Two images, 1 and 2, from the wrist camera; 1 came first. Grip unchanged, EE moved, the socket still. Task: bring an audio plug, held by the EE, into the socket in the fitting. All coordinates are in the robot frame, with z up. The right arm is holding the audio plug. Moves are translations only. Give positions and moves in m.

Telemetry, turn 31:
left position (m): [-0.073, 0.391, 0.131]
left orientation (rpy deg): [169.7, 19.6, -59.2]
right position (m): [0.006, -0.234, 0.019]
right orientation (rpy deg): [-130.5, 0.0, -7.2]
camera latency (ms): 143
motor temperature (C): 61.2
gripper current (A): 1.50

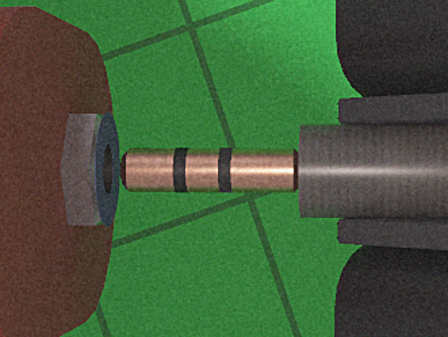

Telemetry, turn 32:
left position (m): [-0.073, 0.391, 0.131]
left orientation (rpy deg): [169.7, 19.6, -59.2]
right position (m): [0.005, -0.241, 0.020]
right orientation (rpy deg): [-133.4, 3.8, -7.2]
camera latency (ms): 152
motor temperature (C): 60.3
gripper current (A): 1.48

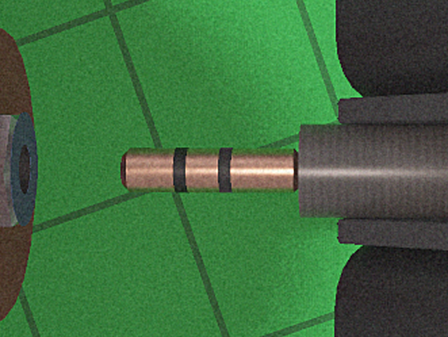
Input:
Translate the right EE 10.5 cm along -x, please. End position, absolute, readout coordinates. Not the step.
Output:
[-0.100, -0.241, 0.020]
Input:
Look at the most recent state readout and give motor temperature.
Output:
60.3 C
